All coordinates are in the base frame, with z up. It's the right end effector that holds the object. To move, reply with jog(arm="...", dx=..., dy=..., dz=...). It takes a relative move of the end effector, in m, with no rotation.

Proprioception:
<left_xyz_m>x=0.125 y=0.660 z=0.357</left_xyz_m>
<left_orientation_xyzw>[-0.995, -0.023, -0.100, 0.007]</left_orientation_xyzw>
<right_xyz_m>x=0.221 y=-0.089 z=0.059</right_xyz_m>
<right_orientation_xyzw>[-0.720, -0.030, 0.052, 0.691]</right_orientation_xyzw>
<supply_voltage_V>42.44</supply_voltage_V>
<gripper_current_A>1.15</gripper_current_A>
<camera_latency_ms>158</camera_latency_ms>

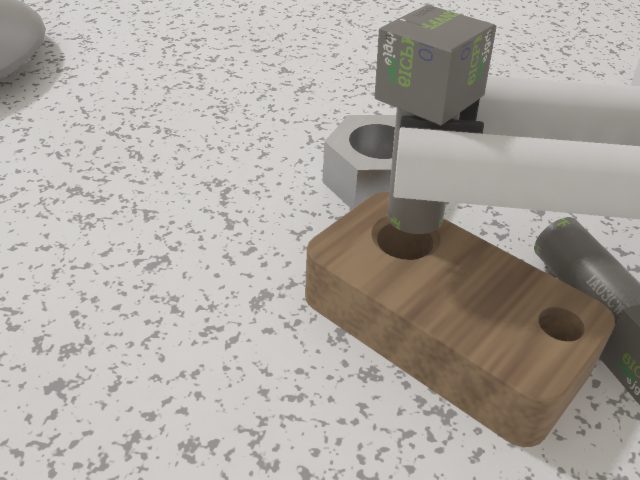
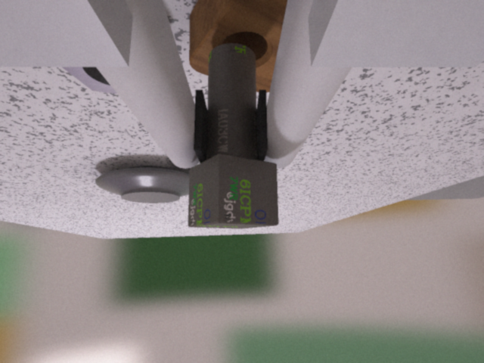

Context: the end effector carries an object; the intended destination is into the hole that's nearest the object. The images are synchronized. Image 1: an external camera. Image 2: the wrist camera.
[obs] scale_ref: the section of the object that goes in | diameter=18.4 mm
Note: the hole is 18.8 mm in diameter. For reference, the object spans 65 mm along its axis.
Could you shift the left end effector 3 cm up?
jog(arm="left", dx=0.000, dy=0.000, dz=0.030)
